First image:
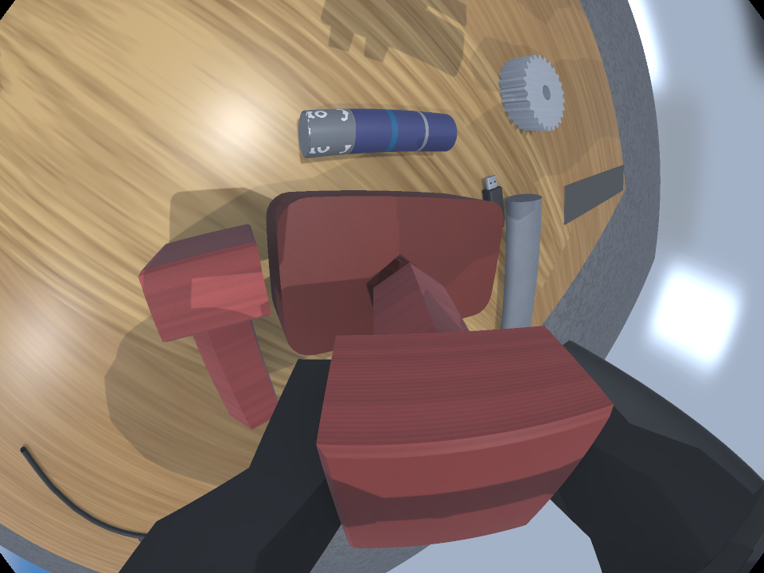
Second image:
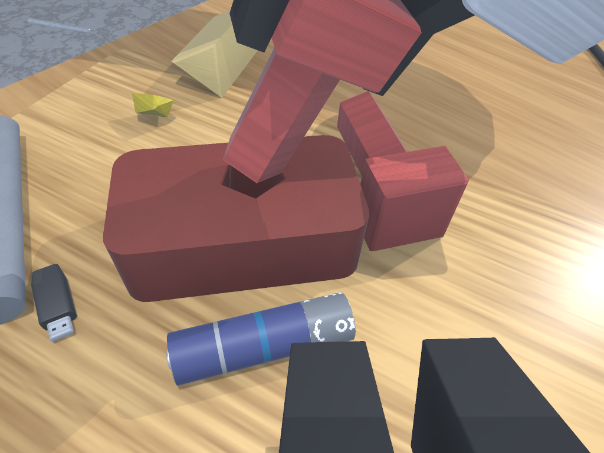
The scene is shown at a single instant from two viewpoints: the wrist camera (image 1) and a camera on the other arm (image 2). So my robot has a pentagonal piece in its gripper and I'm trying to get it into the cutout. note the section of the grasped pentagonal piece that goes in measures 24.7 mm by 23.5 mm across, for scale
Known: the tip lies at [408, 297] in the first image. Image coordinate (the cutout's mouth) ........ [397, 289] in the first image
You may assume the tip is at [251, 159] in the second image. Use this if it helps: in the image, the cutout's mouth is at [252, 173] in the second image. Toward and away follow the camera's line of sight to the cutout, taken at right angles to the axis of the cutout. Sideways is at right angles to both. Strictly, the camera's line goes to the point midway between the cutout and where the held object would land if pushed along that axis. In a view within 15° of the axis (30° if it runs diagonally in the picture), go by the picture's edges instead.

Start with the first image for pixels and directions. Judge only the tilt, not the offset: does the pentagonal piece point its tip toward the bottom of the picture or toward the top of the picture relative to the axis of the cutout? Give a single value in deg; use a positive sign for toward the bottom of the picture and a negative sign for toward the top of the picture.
-16
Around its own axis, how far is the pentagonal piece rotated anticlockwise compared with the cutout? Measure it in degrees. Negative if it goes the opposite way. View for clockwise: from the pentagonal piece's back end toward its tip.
3
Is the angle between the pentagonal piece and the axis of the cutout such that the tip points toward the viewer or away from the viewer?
Away
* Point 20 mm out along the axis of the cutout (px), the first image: [429, 312]
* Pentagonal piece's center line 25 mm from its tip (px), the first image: [419, 336]
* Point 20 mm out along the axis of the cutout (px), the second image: [249, 135]
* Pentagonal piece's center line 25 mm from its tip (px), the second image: [279, 109]
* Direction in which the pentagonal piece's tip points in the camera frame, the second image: [-0.47, 0.62, 0.63]
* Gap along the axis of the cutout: 7.7 mm
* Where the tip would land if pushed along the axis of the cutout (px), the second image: [252, 173]
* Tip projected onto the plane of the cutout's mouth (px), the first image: [397, 289]
